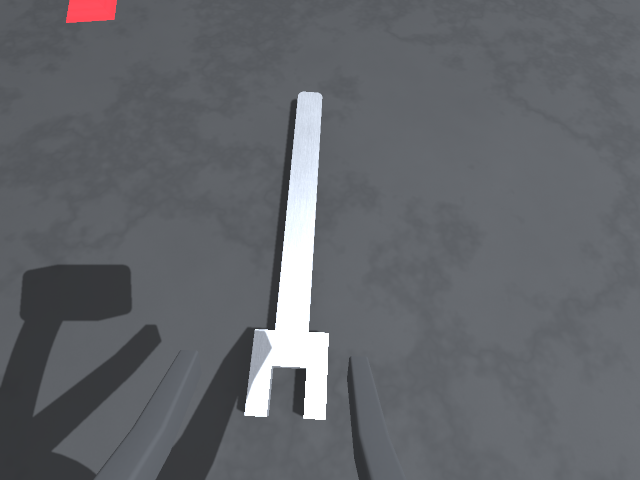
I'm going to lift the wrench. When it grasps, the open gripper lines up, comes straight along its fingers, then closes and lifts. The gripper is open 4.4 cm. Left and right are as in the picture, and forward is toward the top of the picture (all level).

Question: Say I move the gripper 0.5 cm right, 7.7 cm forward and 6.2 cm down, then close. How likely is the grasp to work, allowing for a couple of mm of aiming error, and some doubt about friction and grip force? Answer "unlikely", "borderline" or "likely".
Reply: likely
